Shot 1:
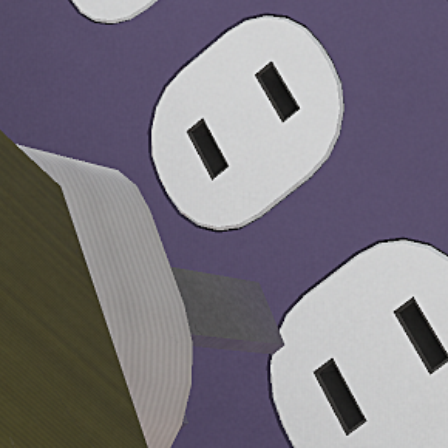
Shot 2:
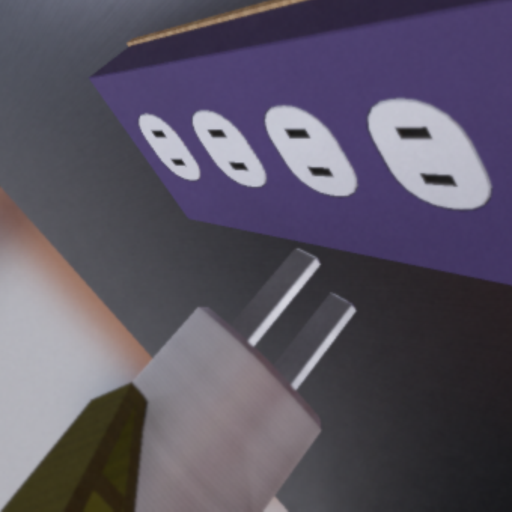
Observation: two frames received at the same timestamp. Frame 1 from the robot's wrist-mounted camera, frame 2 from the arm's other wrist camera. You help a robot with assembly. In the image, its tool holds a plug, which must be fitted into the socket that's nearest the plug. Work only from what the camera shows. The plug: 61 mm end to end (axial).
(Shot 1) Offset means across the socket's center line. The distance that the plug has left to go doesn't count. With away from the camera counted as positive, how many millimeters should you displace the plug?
-1.2 mm

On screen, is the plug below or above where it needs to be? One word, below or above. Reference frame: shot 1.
above

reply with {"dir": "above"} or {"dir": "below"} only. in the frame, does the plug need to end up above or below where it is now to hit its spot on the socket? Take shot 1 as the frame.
{"dir": "below"}

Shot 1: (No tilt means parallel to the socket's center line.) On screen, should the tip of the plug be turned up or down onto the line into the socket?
up

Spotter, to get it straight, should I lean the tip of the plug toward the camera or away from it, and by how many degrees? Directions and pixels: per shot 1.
Away from the camera, 8°
